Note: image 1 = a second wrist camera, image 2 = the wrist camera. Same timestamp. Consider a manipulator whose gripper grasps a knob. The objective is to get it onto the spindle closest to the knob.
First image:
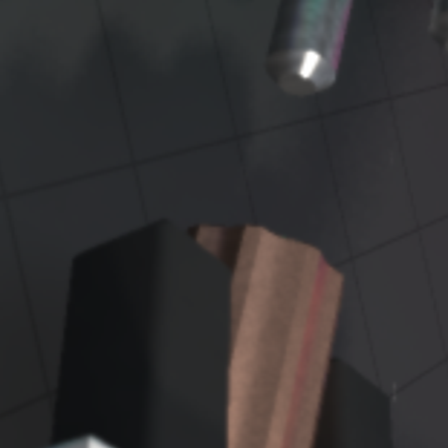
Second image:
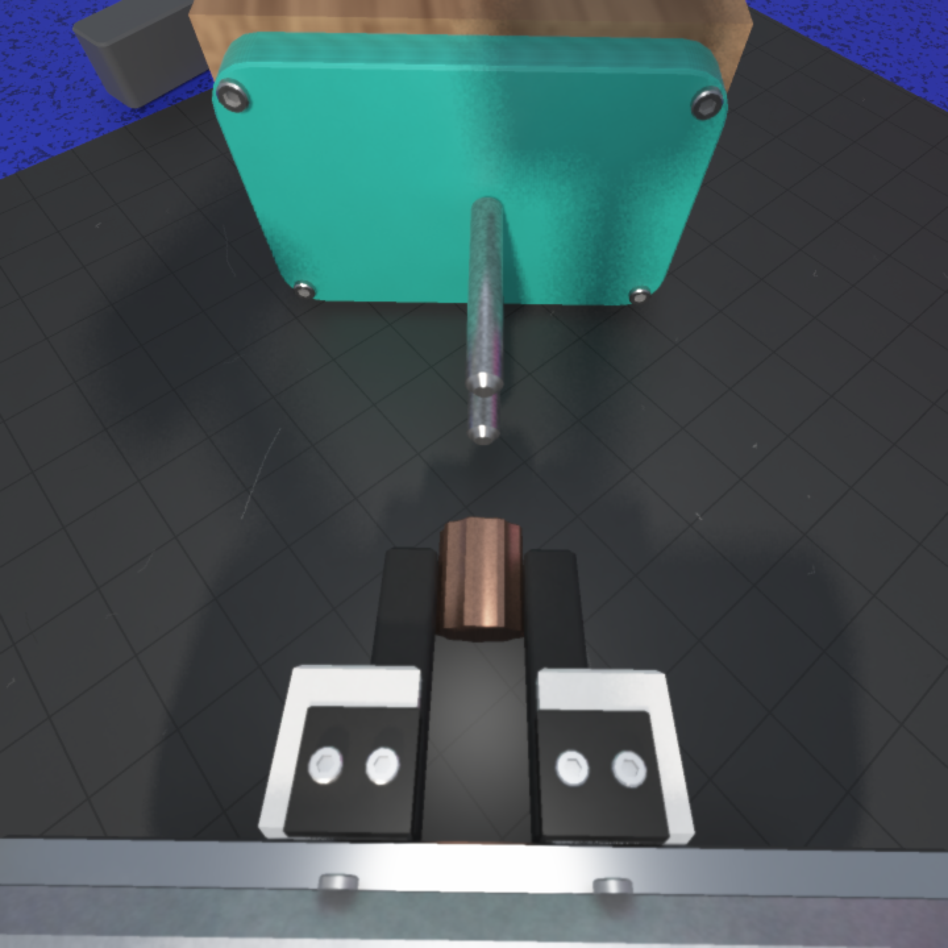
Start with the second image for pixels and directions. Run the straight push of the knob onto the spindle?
Yes. It's lined up and straight, so guide it straight on.
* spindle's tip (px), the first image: [296, 84]
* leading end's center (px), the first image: [254, 266]
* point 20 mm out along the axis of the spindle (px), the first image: [257, 256]
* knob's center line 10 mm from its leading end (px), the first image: [231, 364]
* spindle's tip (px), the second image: [483, 441]
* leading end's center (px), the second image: [481, 531]
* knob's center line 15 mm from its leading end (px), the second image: [480, 604]
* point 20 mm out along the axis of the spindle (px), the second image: [482, 526]
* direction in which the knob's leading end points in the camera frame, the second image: [0.01, -0.90, 0.44]
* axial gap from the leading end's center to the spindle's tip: 21.0 mm
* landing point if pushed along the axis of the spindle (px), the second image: [483, 441]
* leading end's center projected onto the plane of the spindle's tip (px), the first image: [296, 84]
